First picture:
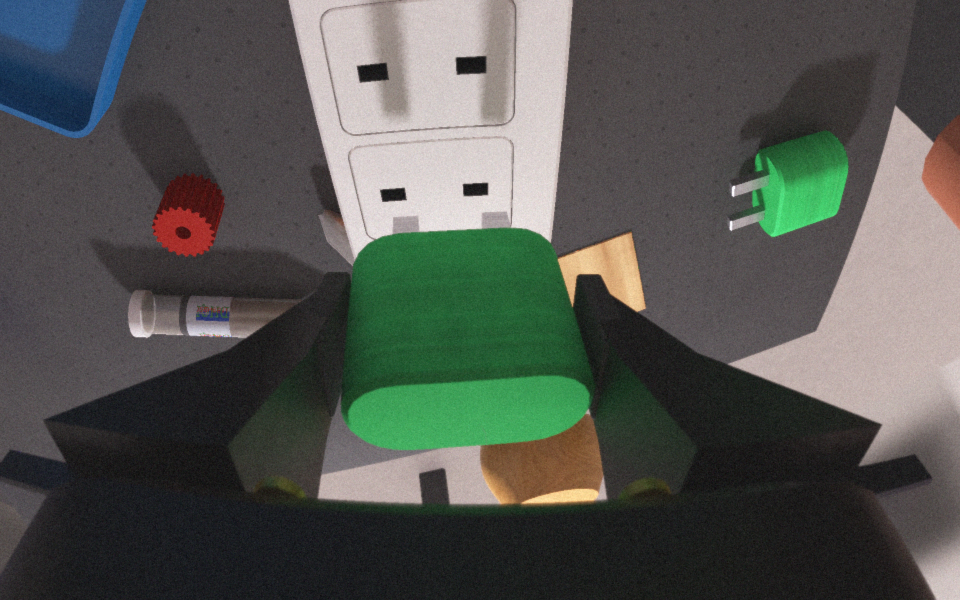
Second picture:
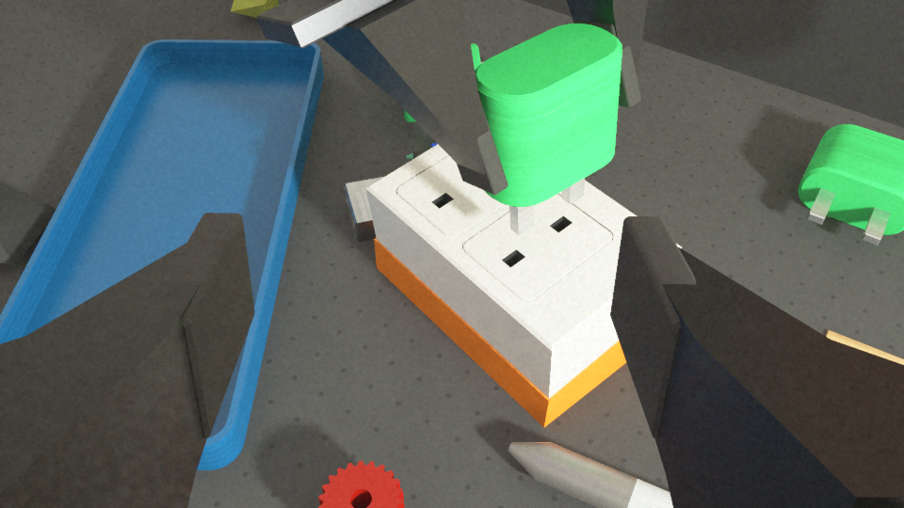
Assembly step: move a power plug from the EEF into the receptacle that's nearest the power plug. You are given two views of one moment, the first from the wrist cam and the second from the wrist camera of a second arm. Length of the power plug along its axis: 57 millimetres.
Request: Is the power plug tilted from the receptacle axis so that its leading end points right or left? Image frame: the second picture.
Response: right
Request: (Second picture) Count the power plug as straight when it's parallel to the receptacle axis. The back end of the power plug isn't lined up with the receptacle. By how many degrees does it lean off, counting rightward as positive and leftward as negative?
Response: -2°
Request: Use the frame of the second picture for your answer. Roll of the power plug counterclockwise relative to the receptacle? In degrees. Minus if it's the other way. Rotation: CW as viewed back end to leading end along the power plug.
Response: -3
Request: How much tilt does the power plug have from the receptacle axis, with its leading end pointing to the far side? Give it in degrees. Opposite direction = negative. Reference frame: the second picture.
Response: -6
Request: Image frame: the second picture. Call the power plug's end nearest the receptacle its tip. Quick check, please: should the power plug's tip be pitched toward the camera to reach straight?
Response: No
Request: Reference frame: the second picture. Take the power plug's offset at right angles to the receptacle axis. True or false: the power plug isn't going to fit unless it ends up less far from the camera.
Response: True
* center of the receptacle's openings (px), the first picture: (434, 192)
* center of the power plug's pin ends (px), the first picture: (450, 219)
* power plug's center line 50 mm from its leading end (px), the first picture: (466, 384)
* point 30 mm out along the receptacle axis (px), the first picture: (433, 277)
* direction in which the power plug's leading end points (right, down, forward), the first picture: [-0.10, -0.72, 0.69]
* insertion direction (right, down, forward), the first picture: [-0.05, -0.78, 0.62]
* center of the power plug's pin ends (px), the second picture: (547, 213)
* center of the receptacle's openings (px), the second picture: (537, 241)
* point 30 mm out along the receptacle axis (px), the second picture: (539, 176)
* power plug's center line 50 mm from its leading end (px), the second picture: (547, 79)
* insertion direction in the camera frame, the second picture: [0.06, 0.64, 0.76]
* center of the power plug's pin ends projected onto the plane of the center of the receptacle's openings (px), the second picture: (546, 235)
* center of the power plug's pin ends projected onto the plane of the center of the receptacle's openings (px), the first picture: (449, 191)
